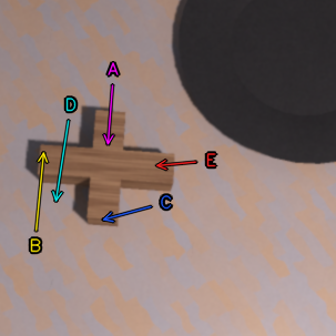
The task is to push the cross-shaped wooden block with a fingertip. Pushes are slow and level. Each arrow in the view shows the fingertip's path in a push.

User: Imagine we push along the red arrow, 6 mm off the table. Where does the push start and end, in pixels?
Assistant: From [195, 162] to [157, 165]

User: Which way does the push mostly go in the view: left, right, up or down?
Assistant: left

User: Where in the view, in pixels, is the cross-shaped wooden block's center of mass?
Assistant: [106, 168]

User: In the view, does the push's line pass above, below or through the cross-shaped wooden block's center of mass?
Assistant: Through it

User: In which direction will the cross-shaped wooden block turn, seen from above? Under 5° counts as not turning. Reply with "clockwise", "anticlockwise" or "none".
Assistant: none
